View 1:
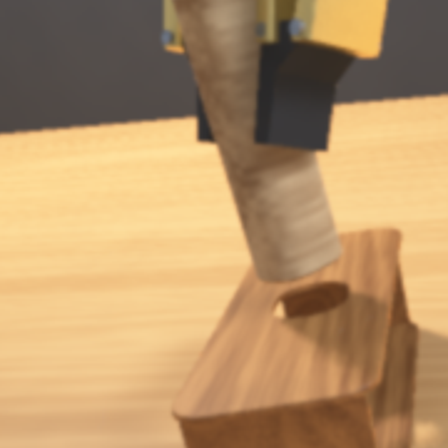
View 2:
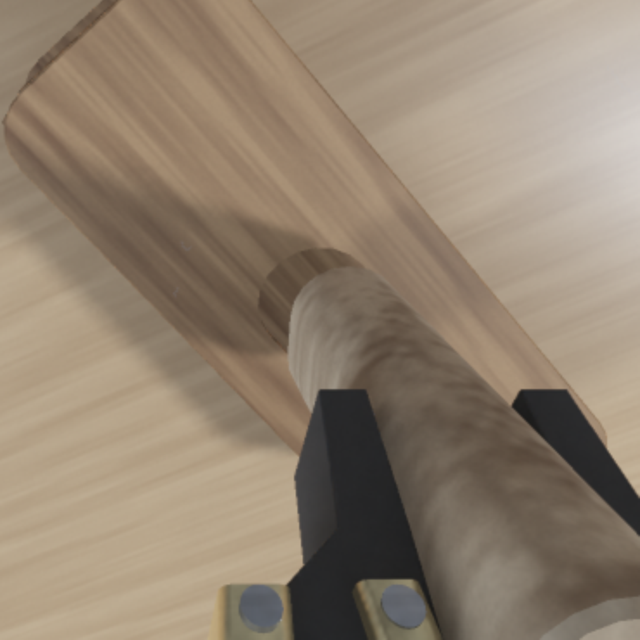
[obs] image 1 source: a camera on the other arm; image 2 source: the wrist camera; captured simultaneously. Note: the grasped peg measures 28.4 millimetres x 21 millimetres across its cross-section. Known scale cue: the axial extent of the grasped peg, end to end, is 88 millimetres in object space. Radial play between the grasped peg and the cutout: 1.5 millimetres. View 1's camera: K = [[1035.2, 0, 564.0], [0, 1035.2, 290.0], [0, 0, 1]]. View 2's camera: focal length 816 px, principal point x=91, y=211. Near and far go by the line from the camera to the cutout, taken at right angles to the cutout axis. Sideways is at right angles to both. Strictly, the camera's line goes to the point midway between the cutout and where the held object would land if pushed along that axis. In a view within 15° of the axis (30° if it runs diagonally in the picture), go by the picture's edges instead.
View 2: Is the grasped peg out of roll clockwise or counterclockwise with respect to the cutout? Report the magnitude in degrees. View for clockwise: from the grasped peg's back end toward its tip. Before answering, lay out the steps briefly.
Across its tip, its midline runs from x=293, y=333 to x=389, y=333
Matched to the cutout, that would run from x=304, y=363 to x=380, y=303
So it's rolled about 42° clockwise
So: 42° clockwise
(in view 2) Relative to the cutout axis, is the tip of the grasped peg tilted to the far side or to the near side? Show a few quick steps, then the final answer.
Tip at x=341, y=333
50 mm back along its center line: x=451, y=487
If it were straight, that would be at x=440, y=505
The difference has a component of 10.9 px to the near side
At about 6.1 px/mm, that's 10.9 / 6.1 = 1.8 mm
Its back end leans asin(1.8 / 50) = 2° that way, so its tip points to the far side
So: far side
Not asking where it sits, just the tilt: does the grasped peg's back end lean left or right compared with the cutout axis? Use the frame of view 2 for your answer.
right
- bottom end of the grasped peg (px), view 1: x=301, y=267
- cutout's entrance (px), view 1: x=311, y=298
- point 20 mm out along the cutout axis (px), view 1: x=298, y=239
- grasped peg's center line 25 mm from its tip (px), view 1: x=279, y=191
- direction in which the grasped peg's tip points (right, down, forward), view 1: [0.17, 0.91, 0.38]
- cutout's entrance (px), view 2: x=327, y=314
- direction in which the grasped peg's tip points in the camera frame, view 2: [0.00, -0.27, 0.96]
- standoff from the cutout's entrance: 11.4 mm
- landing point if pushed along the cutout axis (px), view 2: x=327, y=307
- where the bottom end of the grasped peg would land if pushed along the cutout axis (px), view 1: x=308, y=300
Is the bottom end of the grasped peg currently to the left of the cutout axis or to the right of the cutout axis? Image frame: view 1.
left
